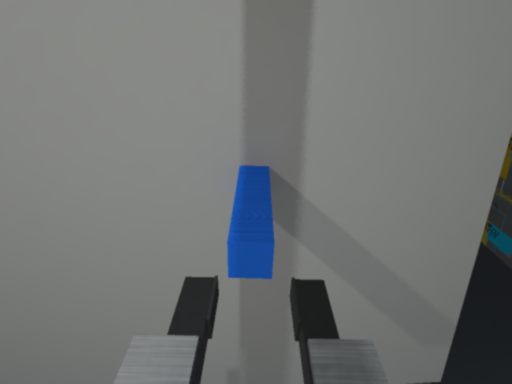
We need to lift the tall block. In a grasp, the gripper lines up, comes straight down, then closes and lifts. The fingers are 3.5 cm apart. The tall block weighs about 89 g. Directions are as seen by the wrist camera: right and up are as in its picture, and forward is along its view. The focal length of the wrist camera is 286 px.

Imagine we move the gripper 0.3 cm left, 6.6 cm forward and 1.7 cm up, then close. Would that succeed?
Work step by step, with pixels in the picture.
Open fingertips: (226, 231) and (275, 232)
Their height above the table: 8.9 cm
Way in: clear.
The fingers overlap it by 3.1 cm from their tips.
Width at the pads: 2.7 cm
Once gripped, the pads press on it head-on.
Weight: about 89 g
Center of mass: (252, 210), 0.0 cm horizontally from the middle of where it's gripped
The pads can hold that.
Answer: Yes.

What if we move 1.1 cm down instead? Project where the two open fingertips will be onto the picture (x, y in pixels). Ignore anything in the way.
(218, 307) and (290, 309)
